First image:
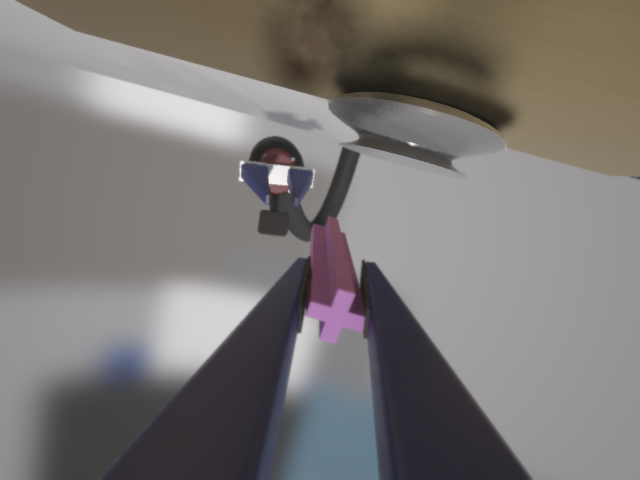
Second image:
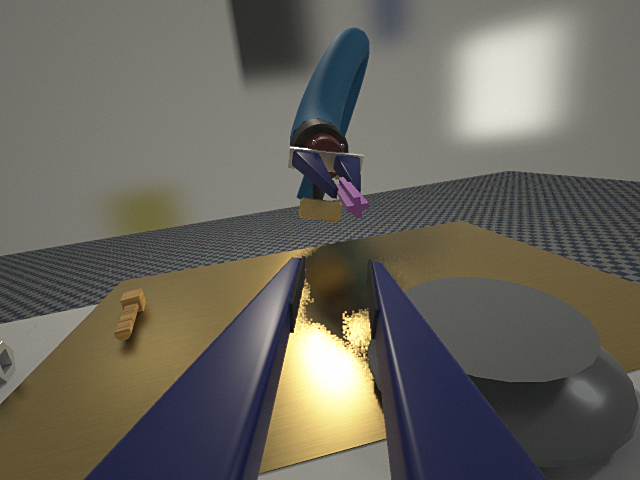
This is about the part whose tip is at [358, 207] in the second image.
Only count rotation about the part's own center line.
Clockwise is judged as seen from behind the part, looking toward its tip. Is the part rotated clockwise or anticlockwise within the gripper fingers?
clockwise
